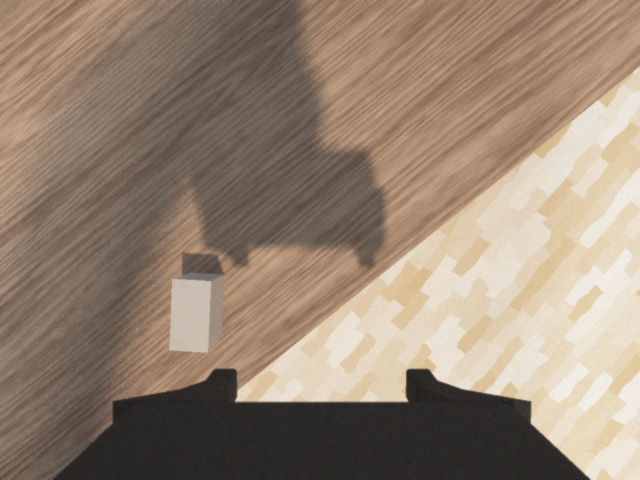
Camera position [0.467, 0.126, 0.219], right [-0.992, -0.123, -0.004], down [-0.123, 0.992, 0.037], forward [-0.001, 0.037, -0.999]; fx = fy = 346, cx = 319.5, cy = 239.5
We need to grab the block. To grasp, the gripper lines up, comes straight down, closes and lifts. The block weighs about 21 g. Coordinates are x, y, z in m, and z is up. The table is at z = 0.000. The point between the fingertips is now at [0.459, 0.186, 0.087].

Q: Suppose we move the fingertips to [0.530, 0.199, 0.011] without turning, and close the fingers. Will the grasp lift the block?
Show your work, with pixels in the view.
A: Open fingertips: [150, 334] and [257, 334]
Their height above the table: 0.011 m
Way in: clear.
The fingers overlap it by 0.016 m from their tips.
Width at the pads: 0.021 m
Once gripped, the pads press on it head-on.
Weight: about 21 g
Center of mass: [198, 310], 0.016 m horizontally from the middle of where it's gripped
The pads can hold that.
Answer: Yes
